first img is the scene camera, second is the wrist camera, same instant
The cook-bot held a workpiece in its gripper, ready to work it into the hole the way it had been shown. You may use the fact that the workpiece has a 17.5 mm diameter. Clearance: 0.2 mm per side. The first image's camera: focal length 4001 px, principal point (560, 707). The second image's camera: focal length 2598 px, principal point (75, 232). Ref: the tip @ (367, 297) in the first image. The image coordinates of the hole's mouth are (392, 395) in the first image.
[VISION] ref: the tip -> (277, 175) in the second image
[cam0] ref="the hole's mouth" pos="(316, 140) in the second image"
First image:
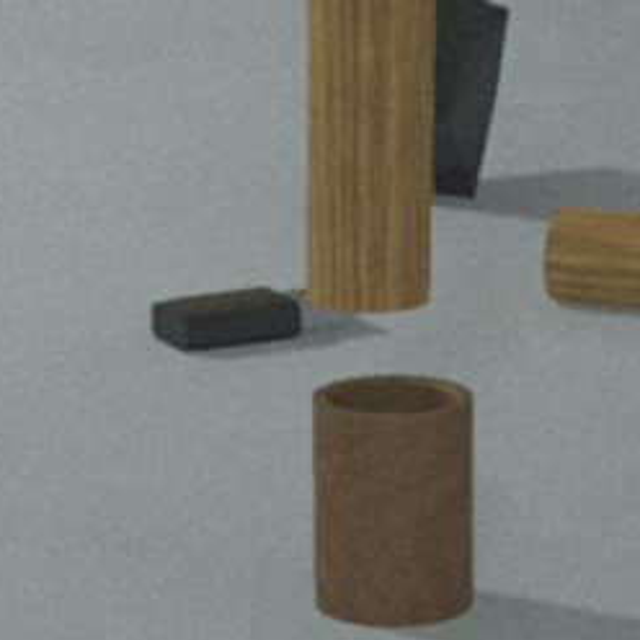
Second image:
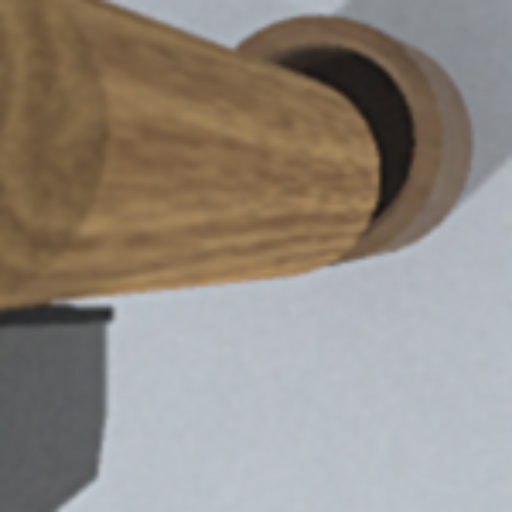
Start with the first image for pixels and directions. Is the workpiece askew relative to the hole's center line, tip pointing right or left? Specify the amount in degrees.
1° left

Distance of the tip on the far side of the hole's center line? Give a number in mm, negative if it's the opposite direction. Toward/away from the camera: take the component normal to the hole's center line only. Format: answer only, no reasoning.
0.5

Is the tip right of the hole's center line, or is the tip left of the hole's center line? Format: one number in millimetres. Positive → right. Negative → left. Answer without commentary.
-3.5

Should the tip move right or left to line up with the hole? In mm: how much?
3.5 mm right

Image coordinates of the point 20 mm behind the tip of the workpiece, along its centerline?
(369, 158)

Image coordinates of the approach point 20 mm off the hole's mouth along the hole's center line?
(392, 258)

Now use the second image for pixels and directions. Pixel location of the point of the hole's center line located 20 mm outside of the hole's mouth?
(281, 136)

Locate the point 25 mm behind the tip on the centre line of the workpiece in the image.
(225, 169)

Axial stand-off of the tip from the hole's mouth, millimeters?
14.2 mm

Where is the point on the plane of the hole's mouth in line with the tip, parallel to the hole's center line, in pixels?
(302, 176)

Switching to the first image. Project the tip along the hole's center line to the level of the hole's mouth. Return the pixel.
(368, 394)
